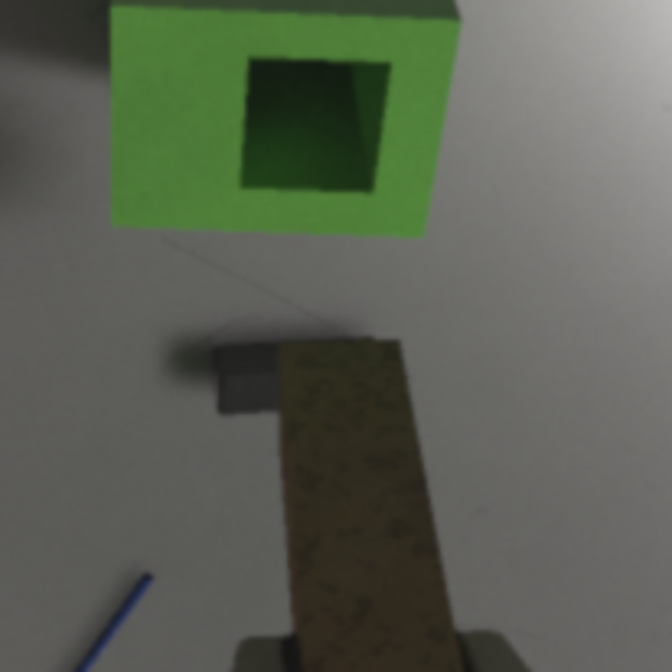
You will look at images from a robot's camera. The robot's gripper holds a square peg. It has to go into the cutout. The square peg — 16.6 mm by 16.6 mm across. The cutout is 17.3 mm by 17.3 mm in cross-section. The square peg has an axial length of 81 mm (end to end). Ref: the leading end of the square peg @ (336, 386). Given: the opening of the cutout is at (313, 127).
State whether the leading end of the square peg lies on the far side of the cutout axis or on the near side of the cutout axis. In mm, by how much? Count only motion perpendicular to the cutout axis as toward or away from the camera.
far side, 38 mm
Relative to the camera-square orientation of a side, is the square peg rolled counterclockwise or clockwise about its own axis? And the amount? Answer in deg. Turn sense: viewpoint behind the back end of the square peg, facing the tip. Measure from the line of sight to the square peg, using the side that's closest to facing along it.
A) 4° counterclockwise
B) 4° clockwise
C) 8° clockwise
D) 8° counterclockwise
C
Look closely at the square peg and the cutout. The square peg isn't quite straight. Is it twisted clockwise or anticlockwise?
anticlockwise
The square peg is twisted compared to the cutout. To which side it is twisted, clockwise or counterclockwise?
Counterclockwise
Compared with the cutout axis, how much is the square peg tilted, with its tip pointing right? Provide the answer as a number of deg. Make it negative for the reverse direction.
0
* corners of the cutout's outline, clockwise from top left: (248, 56), (392, 62), (373, 193), (239, 188)
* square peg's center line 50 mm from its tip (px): (369, 645)
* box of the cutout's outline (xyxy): [239, 56, 392, 193]
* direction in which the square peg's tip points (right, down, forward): [-0.01, -0.70, 0.72]
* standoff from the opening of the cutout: 2 mm
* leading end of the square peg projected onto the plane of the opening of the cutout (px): (335, 377)
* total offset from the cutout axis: 38 mm
